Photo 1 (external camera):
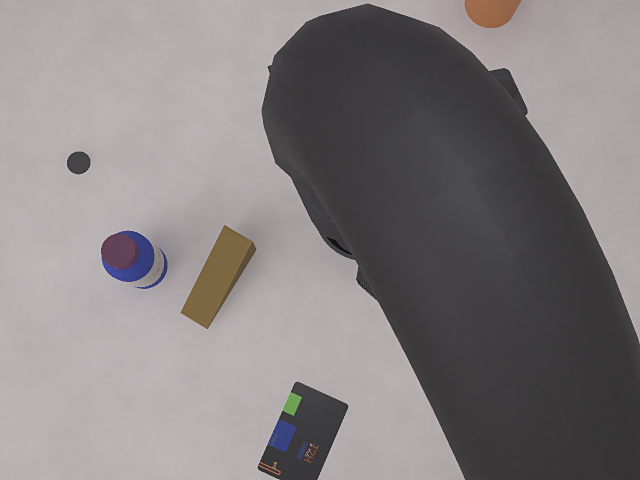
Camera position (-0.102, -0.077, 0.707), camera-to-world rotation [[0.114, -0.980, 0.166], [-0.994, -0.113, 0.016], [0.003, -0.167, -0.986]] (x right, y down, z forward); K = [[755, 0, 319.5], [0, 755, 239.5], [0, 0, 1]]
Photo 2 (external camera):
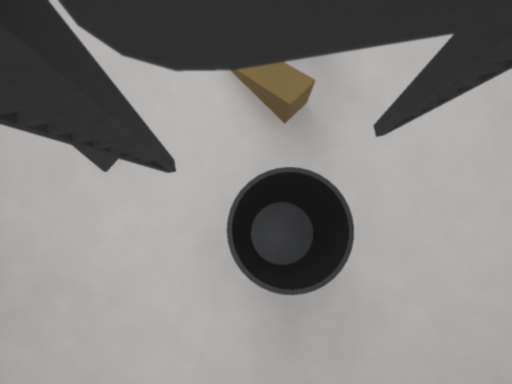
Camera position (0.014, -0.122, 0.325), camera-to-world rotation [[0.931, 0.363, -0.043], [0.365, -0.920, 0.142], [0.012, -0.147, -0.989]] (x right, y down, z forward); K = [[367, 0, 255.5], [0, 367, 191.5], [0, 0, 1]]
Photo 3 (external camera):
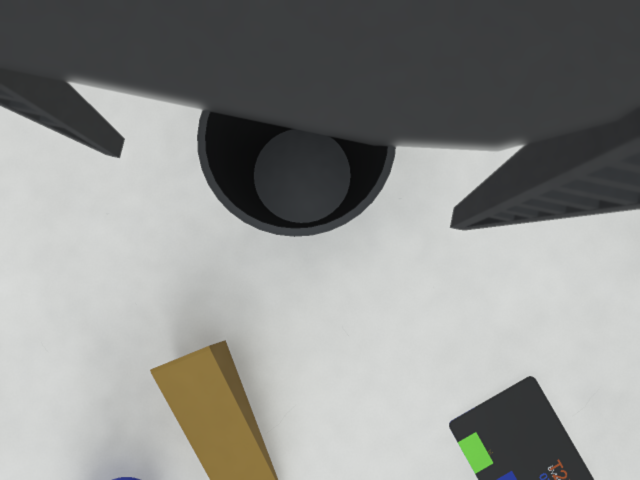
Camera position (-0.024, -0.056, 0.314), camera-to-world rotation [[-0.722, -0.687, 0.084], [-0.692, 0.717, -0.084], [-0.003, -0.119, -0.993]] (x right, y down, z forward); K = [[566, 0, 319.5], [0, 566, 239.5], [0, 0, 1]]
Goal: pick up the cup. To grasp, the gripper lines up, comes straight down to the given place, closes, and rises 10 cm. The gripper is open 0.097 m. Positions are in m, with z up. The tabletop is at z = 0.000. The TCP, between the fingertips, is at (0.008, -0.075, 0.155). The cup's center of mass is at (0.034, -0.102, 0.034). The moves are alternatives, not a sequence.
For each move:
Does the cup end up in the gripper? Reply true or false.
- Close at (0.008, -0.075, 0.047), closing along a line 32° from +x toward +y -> false
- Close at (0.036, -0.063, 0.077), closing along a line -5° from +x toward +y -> false
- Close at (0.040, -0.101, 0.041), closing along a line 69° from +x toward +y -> true
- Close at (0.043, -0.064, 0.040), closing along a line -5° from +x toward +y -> false
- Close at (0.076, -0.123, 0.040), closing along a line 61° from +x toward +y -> false
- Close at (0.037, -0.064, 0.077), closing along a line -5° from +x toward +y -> false
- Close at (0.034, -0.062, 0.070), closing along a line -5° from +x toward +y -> false
